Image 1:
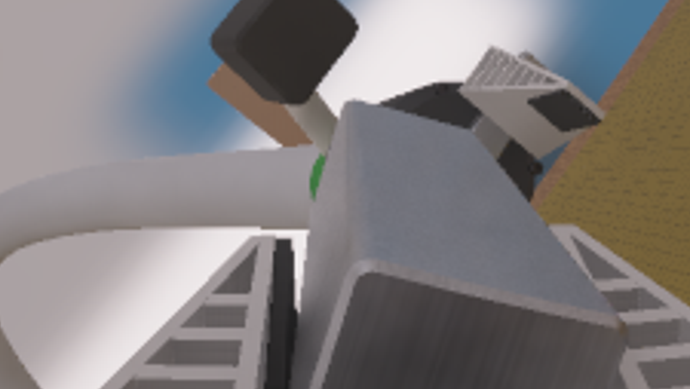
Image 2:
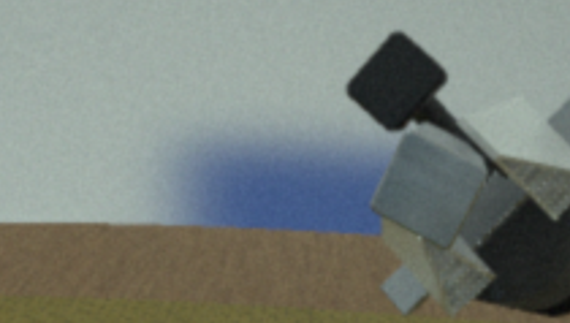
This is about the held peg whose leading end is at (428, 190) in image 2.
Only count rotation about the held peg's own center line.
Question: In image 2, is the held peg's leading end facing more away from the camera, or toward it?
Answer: toward
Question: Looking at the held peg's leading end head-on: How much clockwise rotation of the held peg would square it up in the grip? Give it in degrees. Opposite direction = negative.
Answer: 17
